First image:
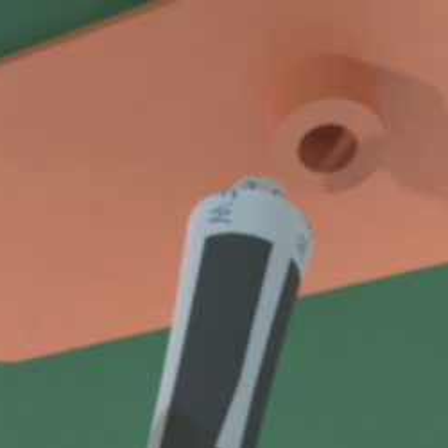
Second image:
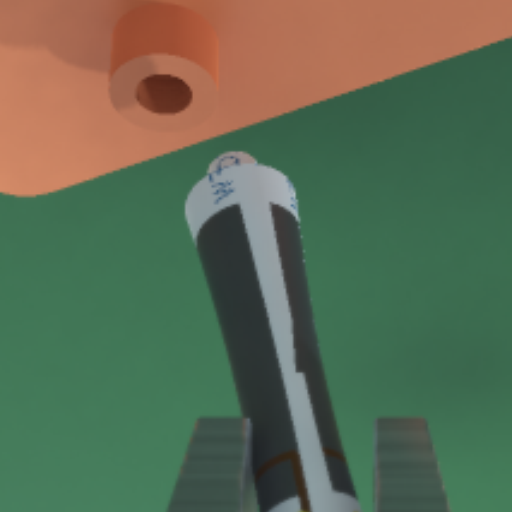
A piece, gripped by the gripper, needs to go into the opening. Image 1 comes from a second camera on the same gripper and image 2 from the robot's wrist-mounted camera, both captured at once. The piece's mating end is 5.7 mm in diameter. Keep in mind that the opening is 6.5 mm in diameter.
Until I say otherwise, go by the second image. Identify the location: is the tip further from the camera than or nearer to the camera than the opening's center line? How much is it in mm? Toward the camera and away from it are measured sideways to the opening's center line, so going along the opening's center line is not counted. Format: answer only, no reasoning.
0.7 mm further
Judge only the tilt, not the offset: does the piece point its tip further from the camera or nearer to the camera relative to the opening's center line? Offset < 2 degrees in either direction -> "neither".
further
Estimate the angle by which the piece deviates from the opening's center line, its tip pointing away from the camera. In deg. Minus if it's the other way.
4.9
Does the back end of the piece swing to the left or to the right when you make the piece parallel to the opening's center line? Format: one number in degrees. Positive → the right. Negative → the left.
-8.7
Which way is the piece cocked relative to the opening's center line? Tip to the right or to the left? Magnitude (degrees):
8.7 degrees left
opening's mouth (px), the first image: (327, 149)
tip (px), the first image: (258, 196)
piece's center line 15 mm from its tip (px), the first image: (232, 311)
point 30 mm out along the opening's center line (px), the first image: (345, 363)
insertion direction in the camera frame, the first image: [0.05, -0.82, 0.57]
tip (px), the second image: (232, 169)
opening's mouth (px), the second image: (163, 94)
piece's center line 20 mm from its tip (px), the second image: (263, 305)
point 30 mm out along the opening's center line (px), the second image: (156, 309)
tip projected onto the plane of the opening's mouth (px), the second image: (232, 102)
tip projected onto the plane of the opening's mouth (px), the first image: (257, 133)
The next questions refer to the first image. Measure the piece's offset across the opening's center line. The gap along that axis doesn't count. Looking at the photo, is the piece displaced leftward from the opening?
Yes
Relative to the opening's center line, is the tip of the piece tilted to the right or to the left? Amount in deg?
9.8 degrees right
